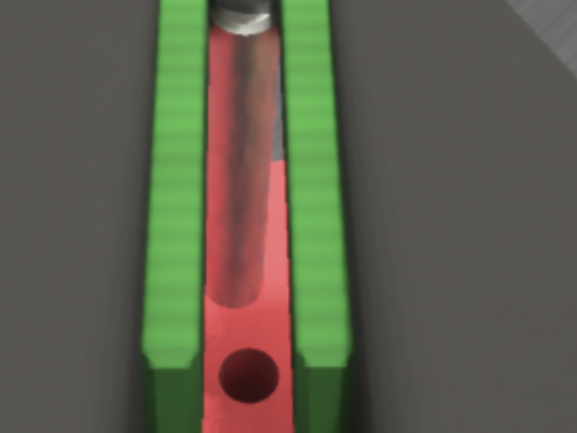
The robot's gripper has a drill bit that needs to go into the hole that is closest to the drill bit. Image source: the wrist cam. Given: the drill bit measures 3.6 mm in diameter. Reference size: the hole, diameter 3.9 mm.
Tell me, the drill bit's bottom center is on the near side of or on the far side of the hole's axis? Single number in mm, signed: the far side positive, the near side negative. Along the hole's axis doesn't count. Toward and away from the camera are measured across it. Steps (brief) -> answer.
Bottom at (232, 284), hole at (249, 375)
Gap along the axis ≈ 11.1 mm
Pushed straight in, it lands at (234, 374)
Its miss has a component of 0.9 px to the far side
Scale that way ≈ 14.47 px/mm
Offset = 0.9 / 14.47 = 0.1 mm
Final answer: 0.1

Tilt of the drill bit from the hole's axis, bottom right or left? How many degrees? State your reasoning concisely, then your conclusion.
Bottom at (232, 284)
20 mm back along its center line: (241, 78)
If it were straight, that would be at (228, 83)
The difference has a component of 13.2 px right
At about 19.7 px/mm, that's 13.2 / 19.7 = 0.7 mm
Its upper end leans asin(0.7 / 20) = 2° that way, so its bottom points left
Final answer: Left, 2°
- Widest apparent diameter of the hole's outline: 61 px
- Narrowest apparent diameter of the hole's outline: 55 px
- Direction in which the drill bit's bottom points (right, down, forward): [-0.01, 0.67, 0.74]
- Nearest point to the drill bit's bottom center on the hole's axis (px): (248, 285)
